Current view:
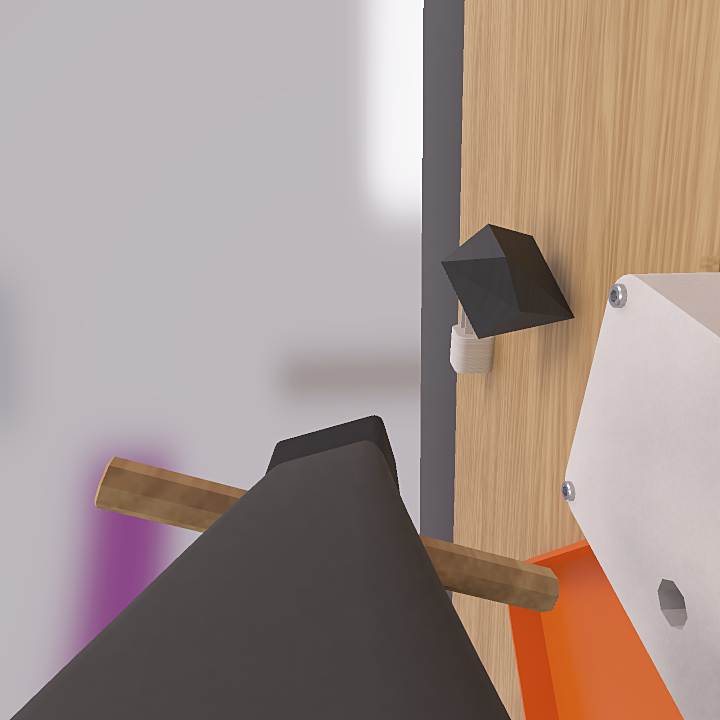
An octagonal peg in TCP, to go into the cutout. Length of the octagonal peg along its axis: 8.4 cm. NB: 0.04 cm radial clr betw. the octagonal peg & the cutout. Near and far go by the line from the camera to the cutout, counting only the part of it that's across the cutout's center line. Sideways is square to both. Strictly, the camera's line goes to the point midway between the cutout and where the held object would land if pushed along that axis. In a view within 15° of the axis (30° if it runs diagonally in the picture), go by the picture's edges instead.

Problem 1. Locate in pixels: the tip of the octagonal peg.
[547, 590]
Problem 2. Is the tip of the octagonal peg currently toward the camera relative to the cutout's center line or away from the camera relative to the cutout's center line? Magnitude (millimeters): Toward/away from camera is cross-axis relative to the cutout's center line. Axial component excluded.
away, 1 mm
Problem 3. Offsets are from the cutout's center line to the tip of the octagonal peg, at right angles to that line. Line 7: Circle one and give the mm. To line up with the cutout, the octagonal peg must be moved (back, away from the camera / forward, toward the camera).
Forward, toward the camera, 1 mm
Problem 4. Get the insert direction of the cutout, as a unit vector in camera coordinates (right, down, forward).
[1.00, -0.03, 0.05]
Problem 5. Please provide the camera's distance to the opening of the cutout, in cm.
13.1 cm
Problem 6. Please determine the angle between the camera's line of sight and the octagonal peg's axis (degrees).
54.1°
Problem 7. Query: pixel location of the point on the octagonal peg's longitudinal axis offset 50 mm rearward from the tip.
[303, 530]
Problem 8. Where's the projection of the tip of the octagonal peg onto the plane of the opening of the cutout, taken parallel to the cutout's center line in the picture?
[664, 584]
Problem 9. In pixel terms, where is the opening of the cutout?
[671, 603]
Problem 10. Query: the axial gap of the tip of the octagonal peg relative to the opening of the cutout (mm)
24 mm
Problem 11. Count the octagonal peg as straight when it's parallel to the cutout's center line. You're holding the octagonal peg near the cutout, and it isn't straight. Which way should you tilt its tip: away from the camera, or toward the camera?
toward
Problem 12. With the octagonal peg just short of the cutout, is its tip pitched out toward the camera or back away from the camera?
Back away from the camera
